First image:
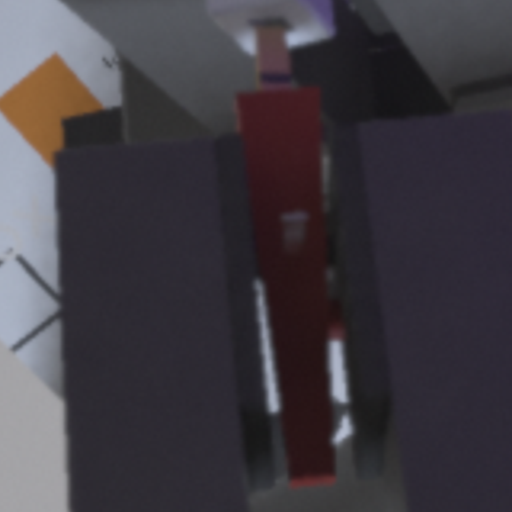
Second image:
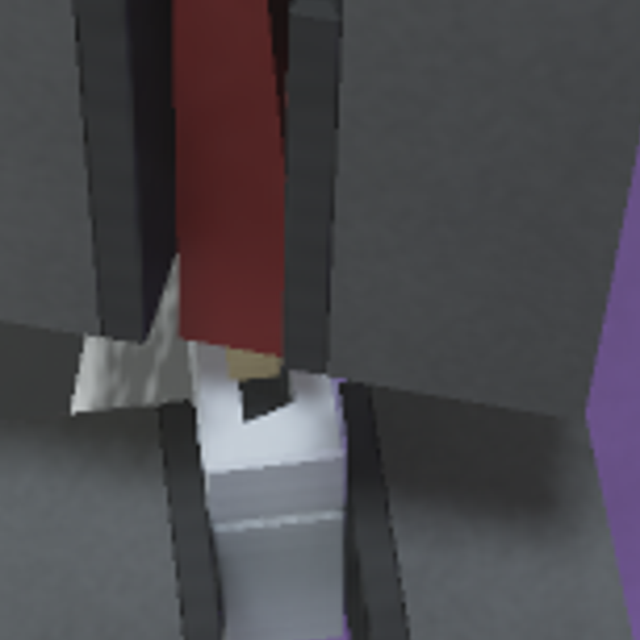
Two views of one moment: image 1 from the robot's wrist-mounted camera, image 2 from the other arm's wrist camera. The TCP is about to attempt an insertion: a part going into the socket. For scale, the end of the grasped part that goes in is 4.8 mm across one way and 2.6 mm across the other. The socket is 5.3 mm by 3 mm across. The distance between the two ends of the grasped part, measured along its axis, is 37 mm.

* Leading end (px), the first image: (270, 36)
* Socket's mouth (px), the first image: (273, 27)
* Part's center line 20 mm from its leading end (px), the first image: (292, 270)
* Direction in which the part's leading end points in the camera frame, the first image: [-0.10, -0.96, 0.25]
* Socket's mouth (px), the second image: (265, 378)
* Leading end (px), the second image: (262, 349)
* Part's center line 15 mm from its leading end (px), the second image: (250, 191)
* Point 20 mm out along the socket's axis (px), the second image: (253, 176)
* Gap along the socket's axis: 1 mm
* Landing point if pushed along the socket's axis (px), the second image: (262, 360)
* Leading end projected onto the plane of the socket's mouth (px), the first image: (268, 22)
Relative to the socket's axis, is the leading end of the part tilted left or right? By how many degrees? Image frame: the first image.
Right, 1 degree
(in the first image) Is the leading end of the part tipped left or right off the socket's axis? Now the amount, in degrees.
Right, 1 degree
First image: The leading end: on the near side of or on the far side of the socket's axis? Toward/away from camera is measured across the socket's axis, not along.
Near side
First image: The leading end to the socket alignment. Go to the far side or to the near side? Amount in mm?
Far side, 1 mm
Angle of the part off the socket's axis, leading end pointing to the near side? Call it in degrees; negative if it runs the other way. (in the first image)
-2
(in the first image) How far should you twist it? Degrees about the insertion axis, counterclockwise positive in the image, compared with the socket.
+20
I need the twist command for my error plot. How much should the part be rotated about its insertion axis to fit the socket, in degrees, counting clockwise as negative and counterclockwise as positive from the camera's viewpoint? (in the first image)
20°
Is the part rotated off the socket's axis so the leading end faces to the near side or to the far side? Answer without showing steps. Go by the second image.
Near side
